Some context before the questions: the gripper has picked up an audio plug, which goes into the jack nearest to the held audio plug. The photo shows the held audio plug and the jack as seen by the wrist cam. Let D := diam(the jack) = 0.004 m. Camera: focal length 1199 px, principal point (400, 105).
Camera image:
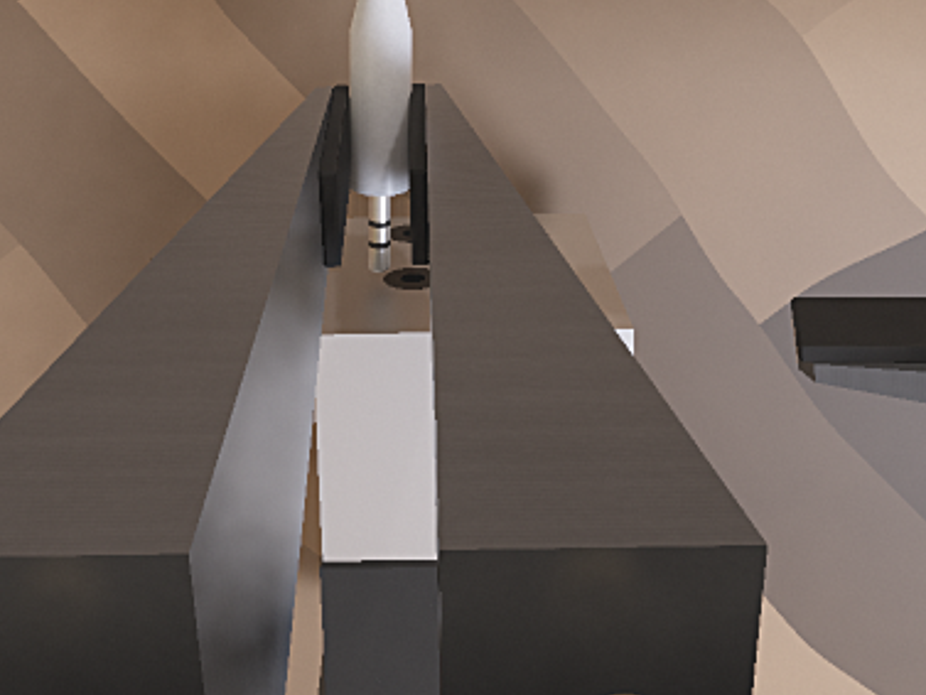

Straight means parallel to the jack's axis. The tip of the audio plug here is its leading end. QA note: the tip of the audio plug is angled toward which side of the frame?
Left
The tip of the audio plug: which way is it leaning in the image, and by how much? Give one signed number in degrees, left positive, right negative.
2°
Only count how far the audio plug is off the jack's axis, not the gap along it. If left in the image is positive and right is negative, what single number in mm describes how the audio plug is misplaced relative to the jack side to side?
+5.4 mm
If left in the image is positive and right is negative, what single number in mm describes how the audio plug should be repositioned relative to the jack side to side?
-5.4 mm
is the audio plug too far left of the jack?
yes
